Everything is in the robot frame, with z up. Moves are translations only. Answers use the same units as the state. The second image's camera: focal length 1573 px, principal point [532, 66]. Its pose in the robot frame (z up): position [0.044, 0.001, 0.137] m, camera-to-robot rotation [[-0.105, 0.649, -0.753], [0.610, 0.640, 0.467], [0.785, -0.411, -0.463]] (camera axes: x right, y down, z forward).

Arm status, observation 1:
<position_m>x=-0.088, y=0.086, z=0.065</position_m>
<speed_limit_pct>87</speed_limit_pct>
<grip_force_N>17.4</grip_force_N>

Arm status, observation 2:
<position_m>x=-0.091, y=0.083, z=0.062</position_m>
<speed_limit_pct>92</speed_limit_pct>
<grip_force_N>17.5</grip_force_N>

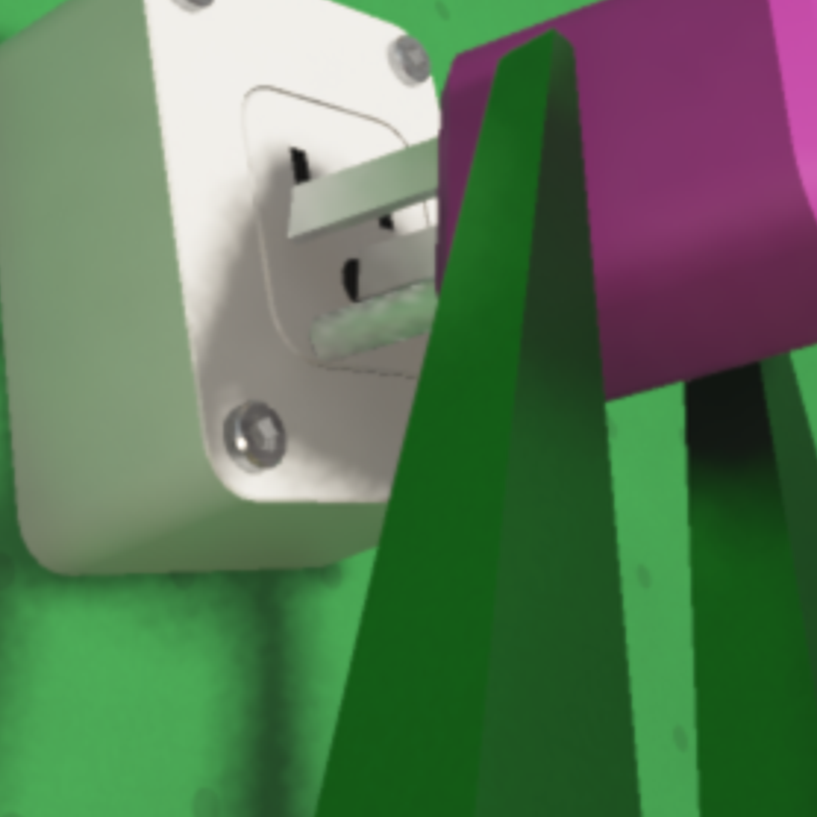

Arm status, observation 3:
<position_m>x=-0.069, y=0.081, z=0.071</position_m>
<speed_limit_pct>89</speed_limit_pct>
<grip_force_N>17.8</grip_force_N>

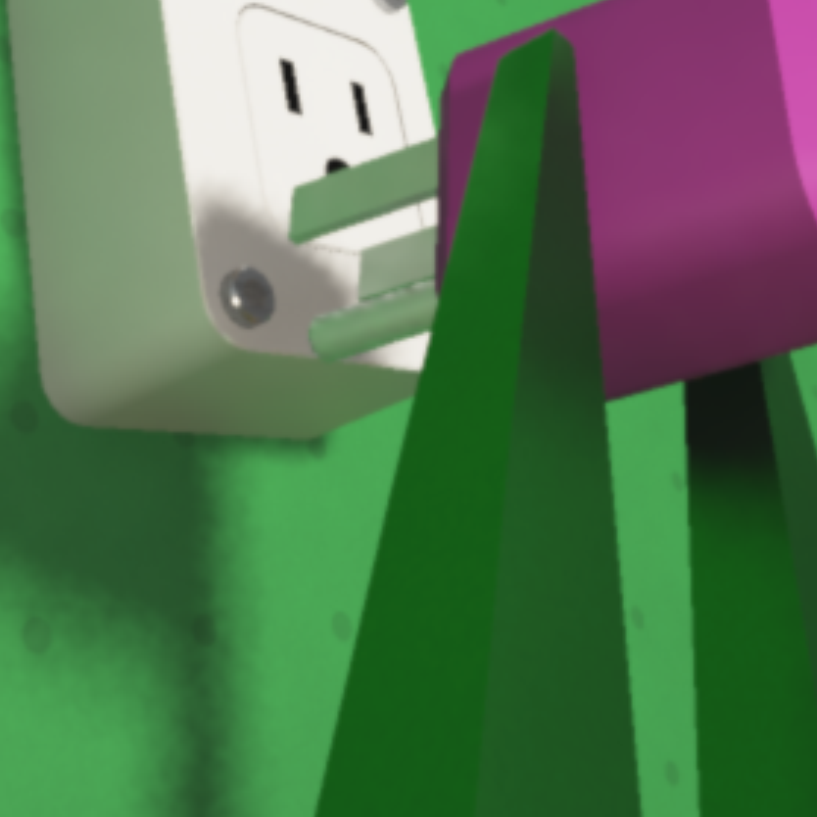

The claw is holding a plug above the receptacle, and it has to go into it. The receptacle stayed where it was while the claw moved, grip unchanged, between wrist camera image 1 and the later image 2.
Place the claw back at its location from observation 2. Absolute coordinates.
x=-0.091, y=0.083, z=0.062
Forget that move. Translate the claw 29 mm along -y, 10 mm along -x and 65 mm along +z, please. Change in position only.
x=-0.010, y=-0.029, z=0.065
